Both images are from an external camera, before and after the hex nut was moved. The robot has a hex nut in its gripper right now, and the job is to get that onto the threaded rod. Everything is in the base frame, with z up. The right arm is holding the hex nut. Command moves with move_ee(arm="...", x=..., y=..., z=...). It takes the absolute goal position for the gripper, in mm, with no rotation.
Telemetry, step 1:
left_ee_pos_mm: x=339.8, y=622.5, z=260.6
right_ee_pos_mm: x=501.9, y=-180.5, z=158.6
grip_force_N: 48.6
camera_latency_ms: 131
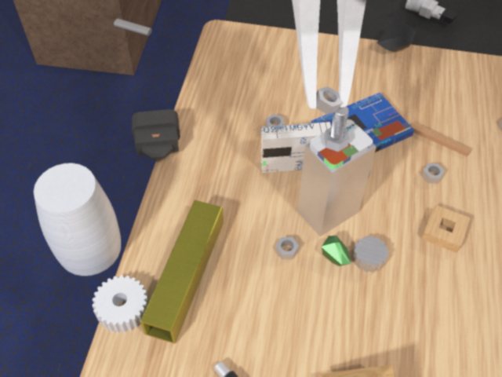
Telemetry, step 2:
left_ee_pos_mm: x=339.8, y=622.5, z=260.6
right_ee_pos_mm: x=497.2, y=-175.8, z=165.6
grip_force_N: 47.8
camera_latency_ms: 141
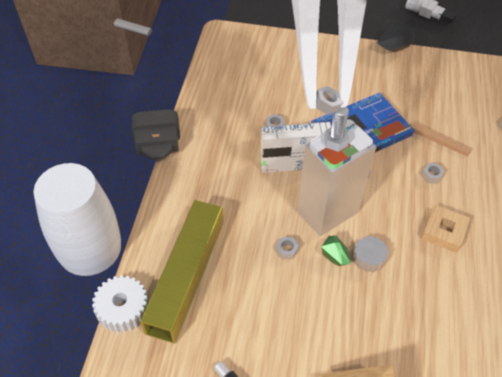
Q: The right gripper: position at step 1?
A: x=501.9, y=-180.5, z=158.6
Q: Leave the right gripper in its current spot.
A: move_ee(arm="right", x=497.2, y=-175.8, z=165.6)
